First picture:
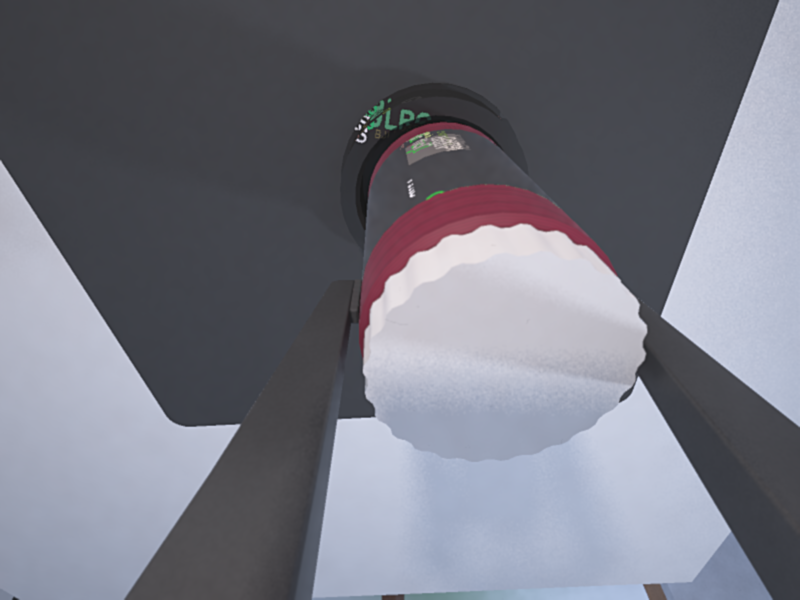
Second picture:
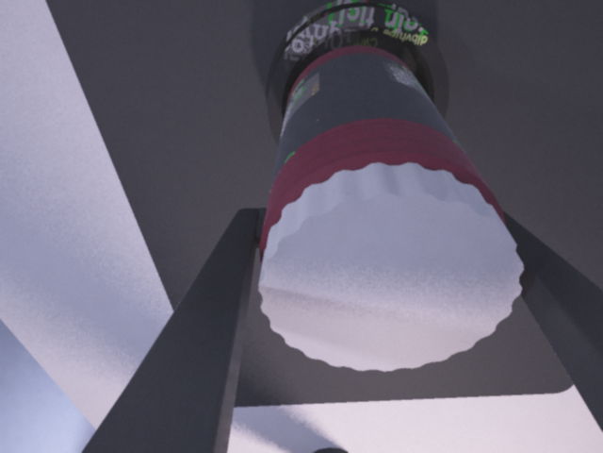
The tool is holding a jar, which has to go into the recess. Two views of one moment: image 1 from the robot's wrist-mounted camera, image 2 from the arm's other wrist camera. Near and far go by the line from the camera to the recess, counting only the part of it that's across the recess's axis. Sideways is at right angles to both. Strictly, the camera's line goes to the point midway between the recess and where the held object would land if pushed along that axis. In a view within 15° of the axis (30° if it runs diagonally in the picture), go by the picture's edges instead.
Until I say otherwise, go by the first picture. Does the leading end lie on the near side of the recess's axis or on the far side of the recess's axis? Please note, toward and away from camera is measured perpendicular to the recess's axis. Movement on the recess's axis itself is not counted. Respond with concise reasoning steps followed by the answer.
The first picture: leading end at x=439, y=197, recess at x=434, y=200
The second picture: leading end at x=352, y=117, recess at x=357, y=110
Let g be the gap along the axis, d the offset away from the first picture's camera, and s the offset to the right in the first picture
s ≈ 2.7 mm
In the first picture it looks -0.5 mm out along the axis: 0.38 g + 0.92 d - 0.02 s = -0.5
In the second picture it looks 2.1 mm out along the axis: 0.34 g - 0.92 d - 0.18 s = 2.1
Solving: g = 3.0 mm, d = -1.7 mm
Answer: near side
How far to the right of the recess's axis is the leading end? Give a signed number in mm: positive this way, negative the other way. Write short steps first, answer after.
Leading end at x=439, y=197, recess at x=434, y=200
Gap along the axis ≈ 2.8 mm
Pushed straight in, it lands at x=439, y=195
Its miss has a component of 5.9 px right
Scale that way ≈ 2.21 px/mm
Offset = 5.9 / 2.21 = 2.7 mm
Answer: 2.7
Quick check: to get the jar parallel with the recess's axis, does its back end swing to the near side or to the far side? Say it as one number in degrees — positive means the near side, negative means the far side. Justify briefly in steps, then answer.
Leading end at x=439, y=197
50 mm back along its center line: x=457, y=247
If it were straight, that would be at x=451, y=251
The difference has a component of 3.4 px to the near side
At about 2.51 px/mm, that's 3.4 / 2.51 = 1.4 mm
Its back end leans asin(1.4 / 50) = 2° that way, so its leading end points to the far side
Answer: -2
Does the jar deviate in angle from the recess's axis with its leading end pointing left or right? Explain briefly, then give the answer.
Leading end at x=439, y=197
50 mm back along its center line: x=457, y=247
If it were straight, that would be at x=451, y=251
The difference has a component of 6.9 px right
At about 2.9 px/mm, that's 6.9 / 2.9 = 2.4 mm
Its back end leans asin(2.4 / 50) = 3° that way, so its leading end points left
Answer: left
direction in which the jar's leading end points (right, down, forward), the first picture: [-0.04, -0.55, 0.83]
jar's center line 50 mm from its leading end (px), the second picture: x=362, y=169
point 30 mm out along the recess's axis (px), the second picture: x=366, y=134
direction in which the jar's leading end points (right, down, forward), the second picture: [0.04, -0.61, 0.79]
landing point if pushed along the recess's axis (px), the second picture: x=352, y=115
